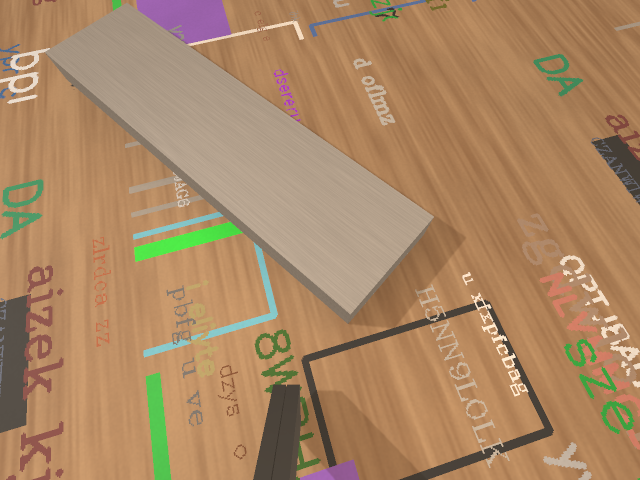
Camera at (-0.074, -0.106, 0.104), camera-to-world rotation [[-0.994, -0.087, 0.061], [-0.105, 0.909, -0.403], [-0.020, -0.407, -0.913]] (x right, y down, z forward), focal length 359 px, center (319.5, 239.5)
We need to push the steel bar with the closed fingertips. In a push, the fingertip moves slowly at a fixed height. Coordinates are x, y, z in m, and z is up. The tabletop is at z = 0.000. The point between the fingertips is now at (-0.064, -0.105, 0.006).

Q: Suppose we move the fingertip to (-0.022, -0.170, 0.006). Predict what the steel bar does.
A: It slides along with almost no turn.
